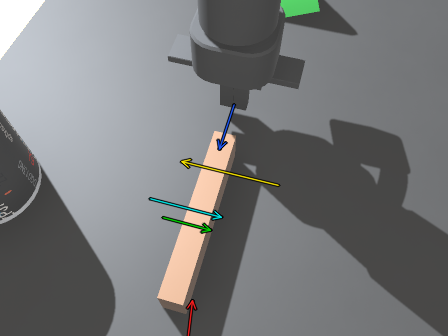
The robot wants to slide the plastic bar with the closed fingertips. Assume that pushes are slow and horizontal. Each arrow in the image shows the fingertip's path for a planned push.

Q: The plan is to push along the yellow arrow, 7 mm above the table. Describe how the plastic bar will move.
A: It slides, and turns counterclockwise by about 35° (seen from above).
